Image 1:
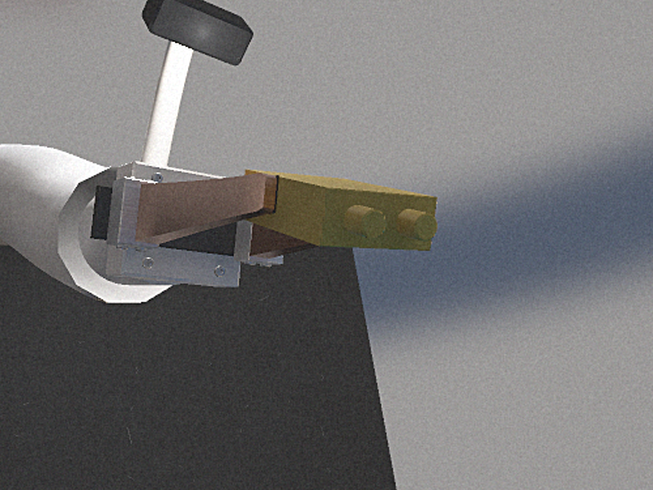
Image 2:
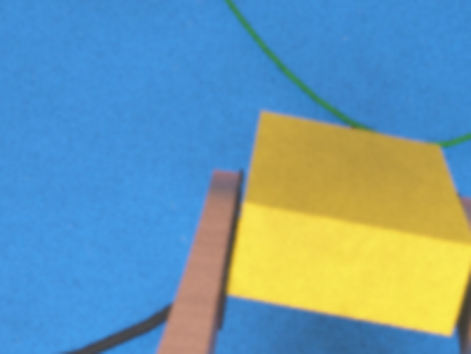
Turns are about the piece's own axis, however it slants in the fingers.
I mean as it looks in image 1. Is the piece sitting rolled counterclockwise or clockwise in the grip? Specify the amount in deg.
counterclockwise, 5°
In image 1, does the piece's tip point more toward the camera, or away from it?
toward
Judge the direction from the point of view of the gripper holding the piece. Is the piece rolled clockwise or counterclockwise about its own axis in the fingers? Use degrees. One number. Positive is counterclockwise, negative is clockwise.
-5
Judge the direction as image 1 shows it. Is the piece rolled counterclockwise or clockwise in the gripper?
counterclockwise
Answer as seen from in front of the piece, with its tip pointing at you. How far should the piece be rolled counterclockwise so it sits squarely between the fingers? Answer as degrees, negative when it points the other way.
-5
